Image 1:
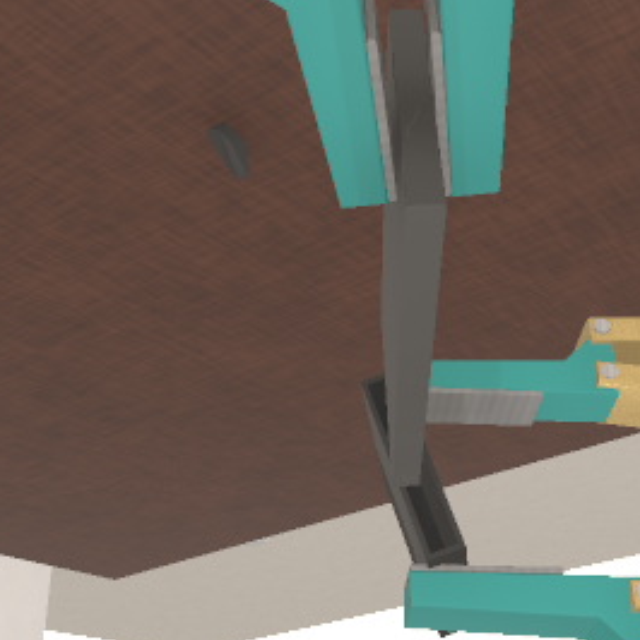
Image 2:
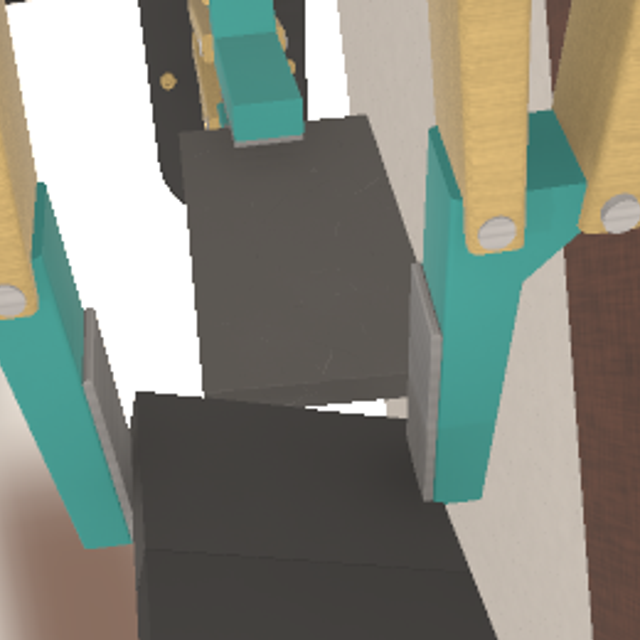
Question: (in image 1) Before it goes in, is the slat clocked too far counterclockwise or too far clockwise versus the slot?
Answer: clockwise
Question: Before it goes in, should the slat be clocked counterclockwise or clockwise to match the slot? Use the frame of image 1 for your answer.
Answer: counterclockwise
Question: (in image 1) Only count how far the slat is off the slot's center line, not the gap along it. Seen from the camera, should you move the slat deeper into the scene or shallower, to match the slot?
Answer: Shallower
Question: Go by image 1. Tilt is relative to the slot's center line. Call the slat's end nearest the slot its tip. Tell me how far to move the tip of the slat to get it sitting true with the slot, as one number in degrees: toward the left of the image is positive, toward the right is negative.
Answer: -6°
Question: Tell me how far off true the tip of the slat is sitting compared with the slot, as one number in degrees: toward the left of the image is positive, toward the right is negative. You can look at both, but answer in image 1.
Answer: 6°
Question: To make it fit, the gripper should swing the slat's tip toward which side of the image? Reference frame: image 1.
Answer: Right
